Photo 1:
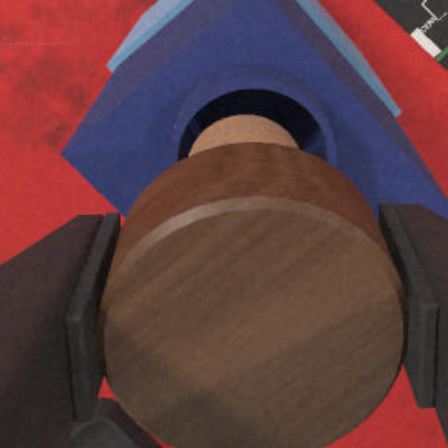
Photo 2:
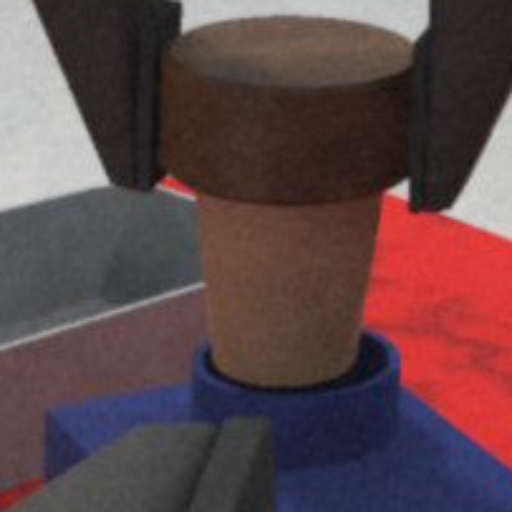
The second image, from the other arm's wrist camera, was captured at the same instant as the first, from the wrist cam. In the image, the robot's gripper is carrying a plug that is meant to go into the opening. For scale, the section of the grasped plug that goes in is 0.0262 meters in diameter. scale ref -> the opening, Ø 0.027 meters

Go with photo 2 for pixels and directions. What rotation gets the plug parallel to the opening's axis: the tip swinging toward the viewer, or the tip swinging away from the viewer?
toward
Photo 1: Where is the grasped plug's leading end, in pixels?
[244, 168]
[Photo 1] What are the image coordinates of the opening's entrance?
[253, 160]
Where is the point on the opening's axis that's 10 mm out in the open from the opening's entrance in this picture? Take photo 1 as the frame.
[254, 184]
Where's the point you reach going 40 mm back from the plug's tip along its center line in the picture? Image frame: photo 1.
[253, 308]
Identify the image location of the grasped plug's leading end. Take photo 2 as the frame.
[284, 356]
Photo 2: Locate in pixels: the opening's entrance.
[297, 357]
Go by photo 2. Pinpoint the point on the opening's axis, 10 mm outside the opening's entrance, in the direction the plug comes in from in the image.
[298, 292]
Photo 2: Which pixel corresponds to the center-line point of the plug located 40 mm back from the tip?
[293, 94]
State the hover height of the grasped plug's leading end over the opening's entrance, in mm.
0.6 mm
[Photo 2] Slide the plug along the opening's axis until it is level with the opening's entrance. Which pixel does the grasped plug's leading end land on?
[284, 359]
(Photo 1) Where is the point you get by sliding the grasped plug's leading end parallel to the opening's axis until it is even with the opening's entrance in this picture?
[244, 166]
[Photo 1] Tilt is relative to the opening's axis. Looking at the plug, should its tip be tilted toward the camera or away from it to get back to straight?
away
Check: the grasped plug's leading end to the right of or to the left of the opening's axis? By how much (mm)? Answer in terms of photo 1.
left, 1.5 mm
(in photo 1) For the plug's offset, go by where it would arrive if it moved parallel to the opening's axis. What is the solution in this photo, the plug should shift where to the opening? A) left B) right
B
